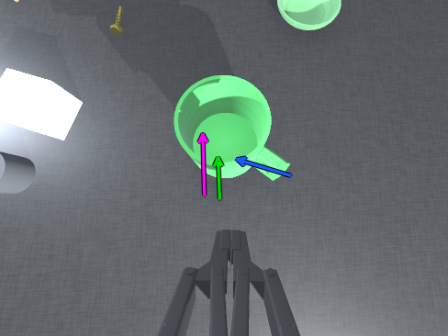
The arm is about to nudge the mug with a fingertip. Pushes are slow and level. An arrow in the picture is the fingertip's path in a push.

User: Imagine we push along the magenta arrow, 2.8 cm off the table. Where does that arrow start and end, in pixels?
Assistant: From (204, 194) to (202, 134)

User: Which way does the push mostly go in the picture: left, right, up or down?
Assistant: up

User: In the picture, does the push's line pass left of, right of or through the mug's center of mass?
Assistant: Left of it

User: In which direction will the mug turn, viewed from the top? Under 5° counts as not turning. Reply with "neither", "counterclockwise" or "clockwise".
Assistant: clockwise
